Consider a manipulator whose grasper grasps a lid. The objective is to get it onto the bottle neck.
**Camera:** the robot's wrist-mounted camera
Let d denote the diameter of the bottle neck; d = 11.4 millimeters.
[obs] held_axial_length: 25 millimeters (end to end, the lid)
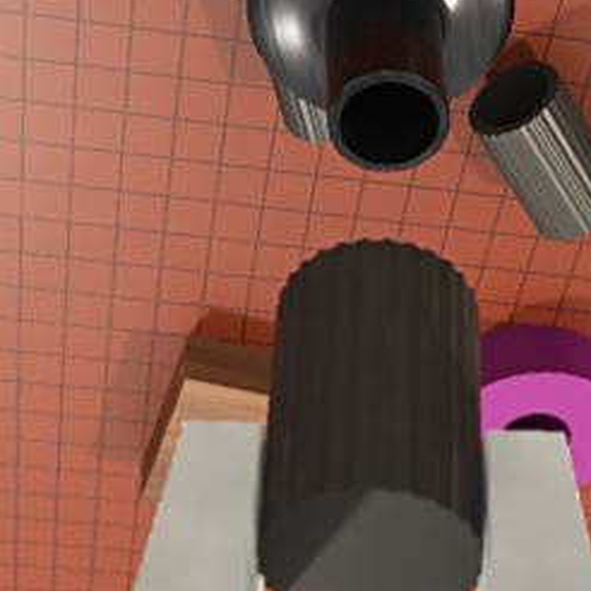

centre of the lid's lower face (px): [377, 315]
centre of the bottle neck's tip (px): [388, 124]
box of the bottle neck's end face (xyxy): [327, 72, 450, 173]
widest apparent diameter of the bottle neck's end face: 124 px
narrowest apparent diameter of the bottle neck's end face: 101 px
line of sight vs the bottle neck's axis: 37°
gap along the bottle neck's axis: 27.0 mm
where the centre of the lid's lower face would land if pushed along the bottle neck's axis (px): [366, 110]

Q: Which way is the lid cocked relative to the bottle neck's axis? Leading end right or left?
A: right

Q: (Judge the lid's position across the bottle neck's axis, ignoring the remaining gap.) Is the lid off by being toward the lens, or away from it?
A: Toward the lens, 1.7 mm.

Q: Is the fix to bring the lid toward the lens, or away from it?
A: Away from the lens, 1.7 mm.
